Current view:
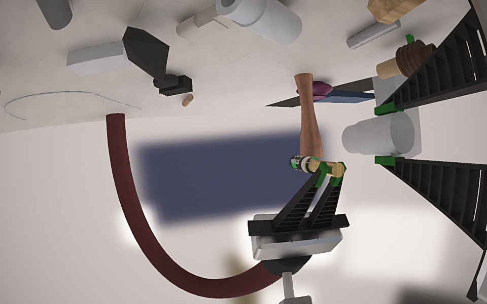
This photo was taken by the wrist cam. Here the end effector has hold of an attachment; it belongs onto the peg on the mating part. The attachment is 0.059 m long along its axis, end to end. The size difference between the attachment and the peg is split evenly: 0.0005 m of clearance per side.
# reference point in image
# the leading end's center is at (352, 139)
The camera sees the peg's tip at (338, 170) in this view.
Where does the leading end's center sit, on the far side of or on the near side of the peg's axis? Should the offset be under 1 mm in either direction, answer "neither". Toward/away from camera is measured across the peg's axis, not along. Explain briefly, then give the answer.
Leading end at (352, 139), peg at (338, 170)
Gap along the axis ≈ 3.9 mm
Pushed straight on, it lands at (350, 139)
Its miss has a component of 10.3 px to the far side
Scale that way ≈ 0.92 px/mm
Offset = 10.3 / 0.92 = 11.2 mm
=> far side

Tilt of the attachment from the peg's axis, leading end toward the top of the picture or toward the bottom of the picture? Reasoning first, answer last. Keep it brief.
Leading end at (352, 139)
50 mm back along its center line: (394, 133)
If it were straight, that would be at (392, 137)
The difference has a component of 3.7 px toward the top of the picture
At about 1.47 px/mm, that's 3.7 / 1.47 = 2.5 mm
Its back end leans asin(2.5 / 50) = 3° that way, so its leading end points toward the bottom of the picture
=> down
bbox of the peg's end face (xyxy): [331, 162, 344, 177]
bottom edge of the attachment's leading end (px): (352, 153)
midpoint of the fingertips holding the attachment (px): (379, 135)
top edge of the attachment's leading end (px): (352, 125)
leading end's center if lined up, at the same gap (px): (340, 170)
